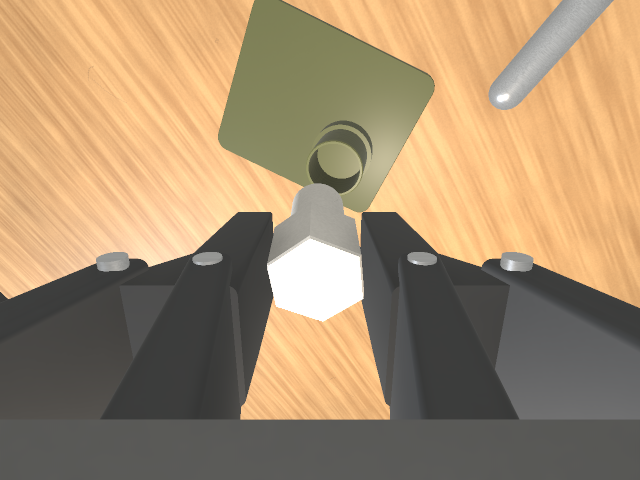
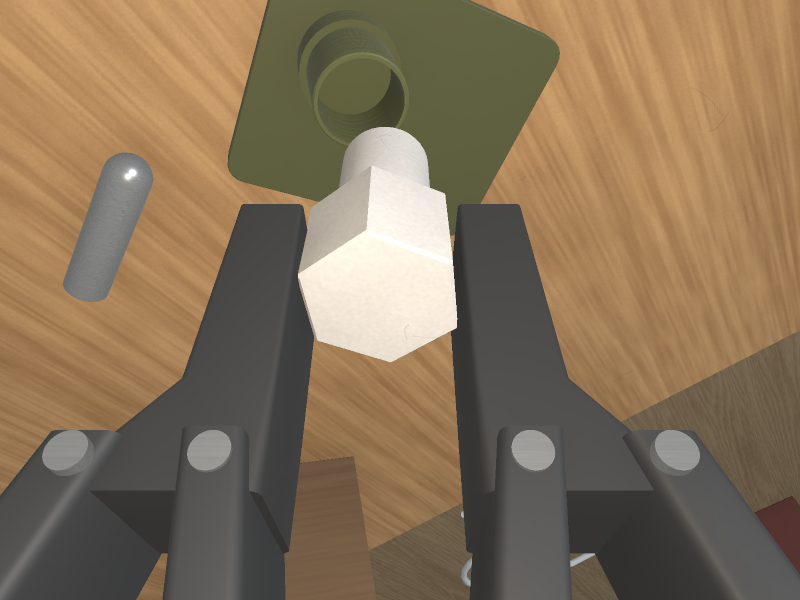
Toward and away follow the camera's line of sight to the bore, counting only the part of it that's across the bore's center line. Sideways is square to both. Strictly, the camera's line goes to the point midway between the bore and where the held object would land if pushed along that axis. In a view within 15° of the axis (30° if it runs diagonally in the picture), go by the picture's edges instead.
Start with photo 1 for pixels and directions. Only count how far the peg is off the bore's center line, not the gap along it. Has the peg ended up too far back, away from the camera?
Yes
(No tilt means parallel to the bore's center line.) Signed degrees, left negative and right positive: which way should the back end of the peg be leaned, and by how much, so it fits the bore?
-10°
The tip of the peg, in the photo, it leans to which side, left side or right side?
left
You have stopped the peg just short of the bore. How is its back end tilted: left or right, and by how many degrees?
Right, 10°
